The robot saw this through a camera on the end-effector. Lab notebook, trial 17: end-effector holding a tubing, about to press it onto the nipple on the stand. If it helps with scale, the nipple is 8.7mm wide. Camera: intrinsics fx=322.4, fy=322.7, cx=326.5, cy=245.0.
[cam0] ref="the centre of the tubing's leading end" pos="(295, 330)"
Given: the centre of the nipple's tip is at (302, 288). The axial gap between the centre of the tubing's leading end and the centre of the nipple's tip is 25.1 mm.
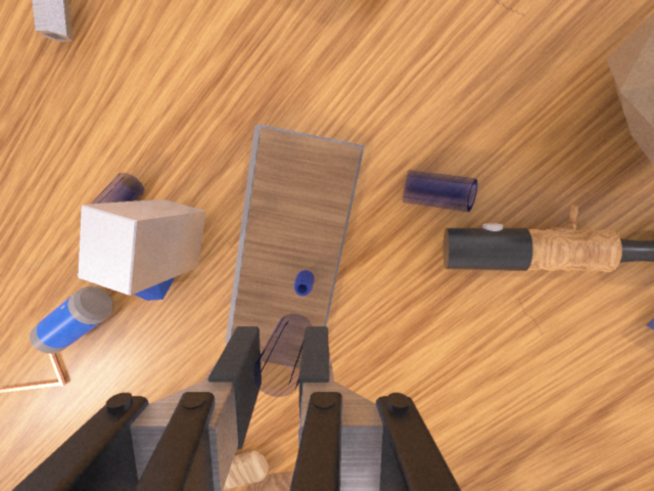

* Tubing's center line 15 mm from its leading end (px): (285, 352)
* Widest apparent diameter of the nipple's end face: 15 px
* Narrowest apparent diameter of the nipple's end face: 14 px
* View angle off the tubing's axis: 30°
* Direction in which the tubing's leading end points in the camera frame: [0.11, -0.22, 0.97]
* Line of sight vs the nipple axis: 21°
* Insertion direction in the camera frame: [0.03, -0.22, 0.97]
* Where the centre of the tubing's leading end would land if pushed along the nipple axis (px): (302, 303)
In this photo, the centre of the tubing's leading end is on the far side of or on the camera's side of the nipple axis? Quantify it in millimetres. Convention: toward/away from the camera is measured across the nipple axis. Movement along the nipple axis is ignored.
7 mm to the far side
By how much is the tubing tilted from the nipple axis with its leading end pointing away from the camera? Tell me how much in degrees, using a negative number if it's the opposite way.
-1
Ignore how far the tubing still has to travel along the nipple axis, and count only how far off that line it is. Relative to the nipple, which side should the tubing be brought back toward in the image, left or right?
Left
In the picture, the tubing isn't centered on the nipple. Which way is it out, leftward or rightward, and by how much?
Rightward, 2 mm
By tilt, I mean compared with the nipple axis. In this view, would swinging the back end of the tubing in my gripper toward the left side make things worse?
Yes
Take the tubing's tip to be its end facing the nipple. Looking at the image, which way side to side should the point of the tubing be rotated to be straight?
Left
